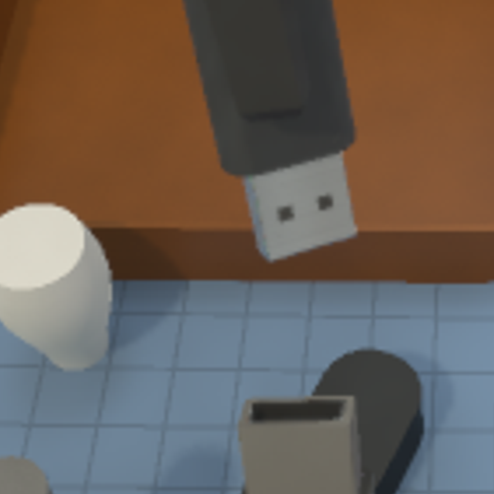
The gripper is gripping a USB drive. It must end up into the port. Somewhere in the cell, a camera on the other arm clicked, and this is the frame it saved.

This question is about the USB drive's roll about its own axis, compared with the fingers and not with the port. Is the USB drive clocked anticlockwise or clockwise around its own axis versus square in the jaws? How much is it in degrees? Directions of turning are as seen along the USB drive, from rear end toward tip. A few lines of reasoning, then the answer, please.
Across its tip, its midline runs from [263, 256] to [351, 230]
Square in the fingers, that would run from [262, 248] to [354, 238]
So it's rolled about 26° anticlockwise
=> anticlockwise, 26 degrees
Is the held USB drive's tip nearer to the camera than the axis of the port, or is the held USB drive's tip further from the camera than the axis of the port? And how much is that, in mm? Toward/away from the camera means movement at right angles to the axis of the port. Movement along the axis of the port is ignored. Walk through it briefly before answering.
Tip at [308, 243], port at [296, 411]
Gap along the axis ≈ 26.0 mm
Pushed straight in, it lands at [326, 417]
Its miss has a component of 9.3 px nearer to the camera
Scale that way ≈ 3.7 px/mm
Offset = 9.3 / 3.7 = 2.5 mm
=> nearer, 2.5 mm
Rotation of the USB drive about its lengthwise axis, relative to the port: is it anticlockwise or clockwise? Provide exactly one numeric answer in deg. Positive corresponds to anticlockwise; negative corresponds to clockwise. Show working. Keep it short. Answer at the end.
Across its tip, its midline runs from [263, 256] to [351, 230]
Matched to the port, that would run from [262, 248] to [354, 238]
So it's rolled about 26° anticlockwise
=> 26
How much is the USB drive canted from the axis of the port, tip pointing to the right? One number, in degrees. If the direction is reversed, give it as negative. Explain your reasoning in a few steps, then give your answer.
Tip at [308, 243]
10 mm back along its center line: [293, 171]
If it were straight, that would be at [300, 170]
The difference has a component of 7.2 px to the left
At about 8.08 px/mm, that's 7.2 / 8.08 = 0.9 mm
Its rear end leans asin(0.9 / 10) = 5° that way, so its tip points to the right
=> 5
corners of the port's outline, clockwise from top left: [254, 403], [344, 400], [340, 419], [248, 422]
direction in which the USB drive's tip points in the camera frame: [0.12, 0.89, 0.45]
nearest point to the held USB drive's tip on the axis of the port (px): [277, 238]
